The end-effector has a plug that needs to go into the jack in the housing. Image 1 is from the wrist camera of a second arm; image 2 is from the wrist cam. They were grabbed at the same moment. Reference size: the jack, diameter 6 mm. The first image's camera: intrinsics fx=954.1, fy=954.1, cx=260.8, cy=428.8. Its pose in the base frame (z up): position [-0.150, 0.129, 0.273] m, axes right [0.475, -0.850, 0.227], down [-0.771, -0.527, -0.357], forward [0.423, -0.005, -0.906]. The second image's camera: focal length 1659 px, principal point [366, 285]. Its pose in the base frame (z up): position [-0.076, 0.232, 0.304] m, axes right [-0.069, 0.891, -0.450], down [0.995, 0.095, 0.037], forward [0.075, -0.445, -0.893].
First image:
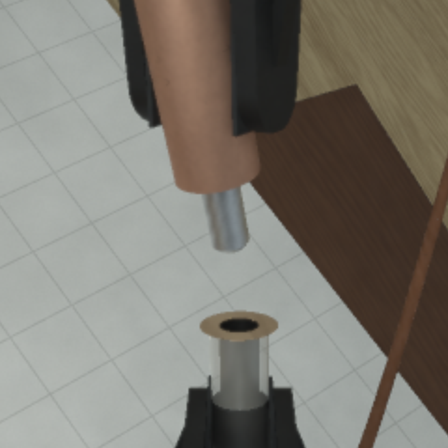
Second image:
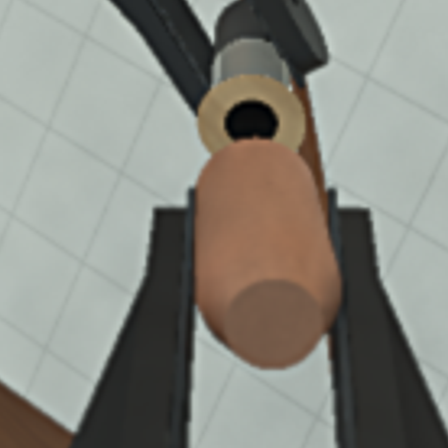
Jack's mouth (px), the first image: [239, 325]
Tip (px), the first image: [231, 246]
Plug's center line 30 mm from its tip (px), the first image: [189, 29]
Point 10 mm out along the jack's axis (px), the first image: [238, 261]
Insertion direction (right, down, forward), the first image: [0.00, 0.89, 0.47]
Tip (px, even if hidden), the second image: [250, 166]
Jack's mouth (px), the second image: [251, 123]
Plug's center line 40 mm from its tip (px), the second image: [271, 306]
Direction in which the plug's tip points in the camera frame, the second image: [-0.11, -0.35, 0.93]
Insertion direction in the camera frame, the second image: [-0.05, -0.55, 0.83]
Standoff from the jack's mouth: 12.6 mm
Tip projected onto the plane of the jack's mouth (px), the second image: [251, 108]
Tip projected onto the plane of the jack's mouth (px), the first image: [233, 329]

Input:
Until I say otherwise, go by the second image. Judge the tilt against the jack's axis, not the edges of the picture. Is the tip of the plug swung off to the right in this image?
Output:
No.

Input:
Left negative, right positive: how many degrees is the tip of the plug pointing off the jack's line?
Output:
-2.4°

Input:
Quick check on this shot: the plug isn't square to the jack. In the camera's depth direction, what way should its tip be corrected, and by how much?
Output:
Toward the camera, 13.5°

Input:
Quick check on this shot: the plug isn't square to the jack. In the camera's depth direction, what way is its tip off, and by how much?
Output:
Away from the camera, 13.5°

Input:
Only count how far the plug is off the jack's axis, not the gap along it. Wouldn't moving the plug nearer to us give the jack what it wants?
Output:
No
